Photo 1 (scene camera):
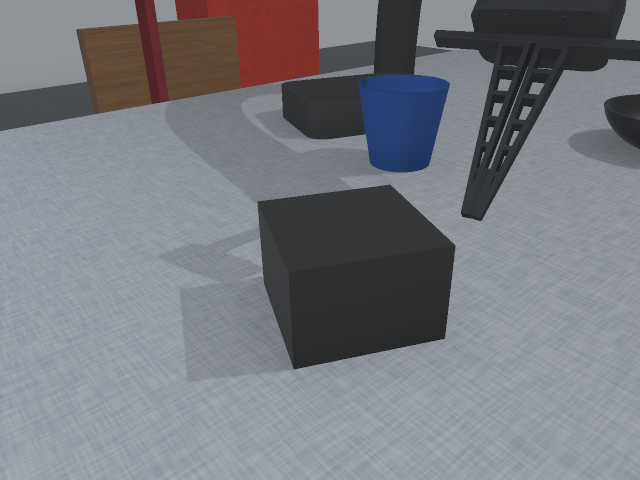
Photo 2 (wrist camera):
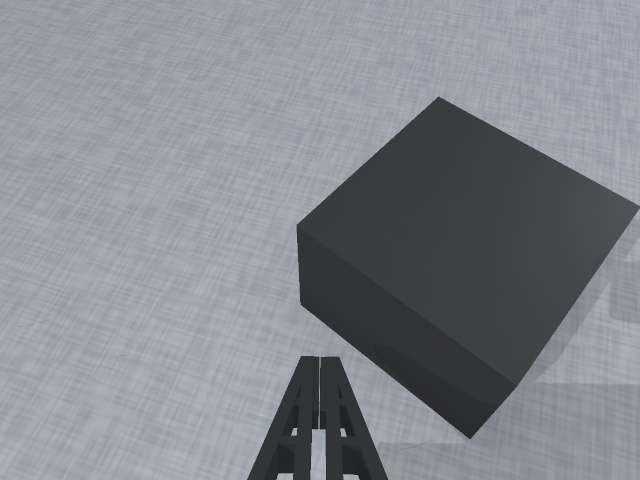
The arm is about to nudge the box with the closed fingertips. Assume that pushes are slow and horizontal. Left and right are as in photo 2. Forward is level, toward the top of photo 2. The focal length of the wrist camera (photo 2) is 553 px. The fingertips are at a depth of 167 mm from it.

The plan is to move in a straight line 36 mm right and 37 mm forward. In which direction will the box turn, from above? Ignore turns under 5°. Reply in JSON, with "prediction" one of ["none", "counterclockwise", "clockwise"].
{"prediction": "none"}

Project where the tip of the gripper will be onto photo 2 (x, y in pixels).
(427, 261)
